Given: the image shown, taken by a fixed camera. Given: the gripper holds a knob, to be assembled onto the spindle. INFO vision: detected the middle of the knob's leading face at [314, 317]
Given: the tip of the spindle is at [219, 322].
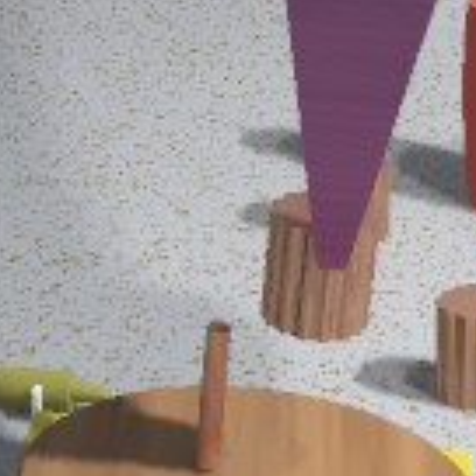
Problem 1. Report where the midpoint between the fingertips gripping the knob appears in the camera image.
[330, 246]
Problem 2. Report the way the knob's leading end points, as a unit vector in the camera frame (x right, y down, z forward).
[-0.08, 0.94, 0.33]
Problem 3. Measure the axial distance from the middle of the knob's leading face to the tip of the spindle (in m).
0.003
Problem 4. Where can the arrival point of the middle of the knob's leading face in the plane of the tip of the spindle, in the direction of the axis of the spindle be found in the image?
[312, 333]
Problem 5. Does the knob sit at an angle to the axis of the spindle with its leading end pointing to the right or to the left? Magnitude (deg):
1 degree left
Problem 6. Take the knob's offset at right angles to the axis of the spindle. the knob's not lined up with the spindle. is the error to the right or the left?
to the right
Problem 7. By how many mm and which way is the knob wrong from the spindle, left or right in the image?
19 mm right
